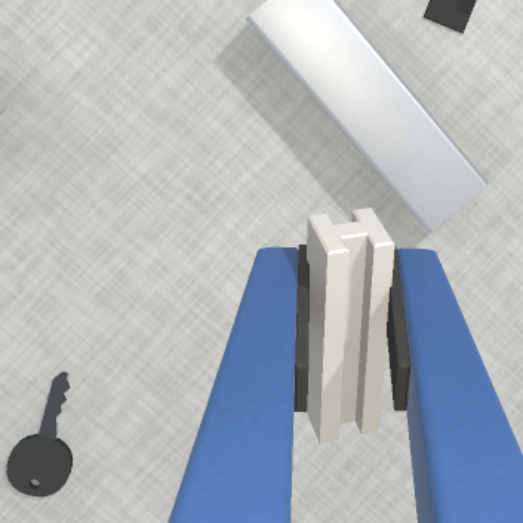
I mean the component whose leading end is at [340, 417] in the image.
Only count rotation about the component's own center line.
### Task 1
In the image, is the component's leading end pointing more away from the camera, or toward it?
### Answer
away

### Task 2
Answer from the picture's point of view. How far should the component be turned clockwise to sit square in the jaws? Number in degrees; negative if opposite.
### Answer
16

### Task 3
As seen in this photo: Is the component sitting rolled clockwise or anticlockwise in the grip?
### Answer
anticlockwise

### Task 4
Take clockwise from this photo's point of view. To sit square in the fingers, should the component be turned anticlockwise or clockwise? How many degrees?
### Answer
clockwise, 16°

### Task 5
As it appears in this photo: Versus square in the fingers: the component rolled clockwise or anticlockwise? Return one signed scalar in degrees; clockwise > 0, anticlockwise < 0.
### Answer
-16
